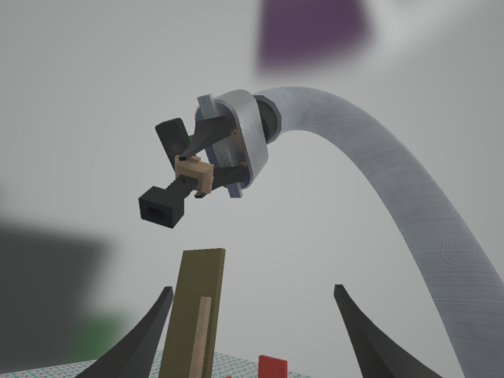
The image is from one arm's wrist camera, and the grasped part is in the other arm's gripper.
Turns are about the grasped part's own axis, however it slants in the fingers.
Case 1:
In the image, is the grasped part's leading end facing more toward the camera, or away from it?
Toward
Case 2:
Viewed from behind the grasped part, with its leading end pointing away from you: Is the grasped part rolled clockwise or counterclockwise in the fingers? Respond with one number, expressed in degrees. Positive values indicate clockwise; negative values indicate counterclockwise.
-24
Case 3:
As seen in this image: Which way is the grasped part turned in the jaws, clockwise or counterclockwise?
Clockwise
